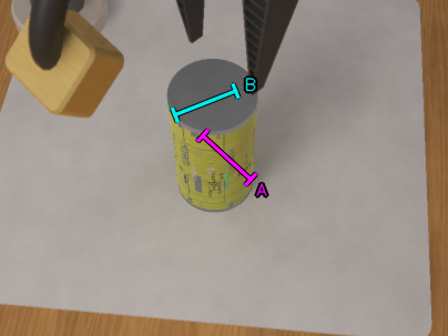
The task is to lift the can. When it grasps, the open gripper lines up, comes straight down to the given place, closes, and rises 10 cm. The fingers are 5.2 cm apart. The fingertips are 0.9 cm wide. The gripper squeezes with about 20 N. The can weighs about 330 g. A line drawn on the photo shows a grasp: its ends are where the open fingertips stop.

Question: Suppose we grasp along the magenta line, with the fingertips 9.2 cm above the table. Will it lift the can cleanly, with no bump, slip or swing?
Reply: No
